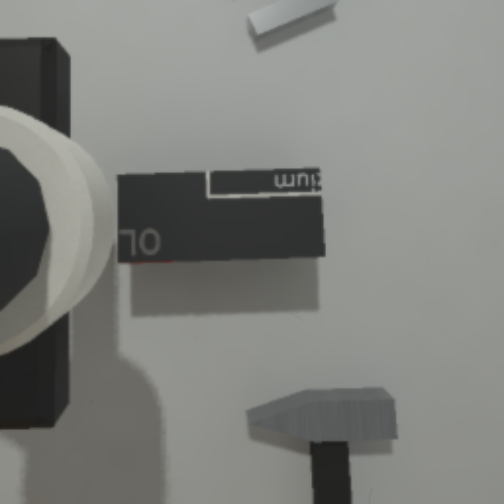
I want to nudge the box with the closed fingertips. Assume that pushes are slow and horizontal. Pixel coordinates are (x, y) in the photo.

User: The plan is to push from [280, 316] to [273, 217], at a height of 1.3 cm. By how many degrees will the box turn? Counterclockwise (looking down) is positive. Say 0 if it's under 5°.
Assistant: 28
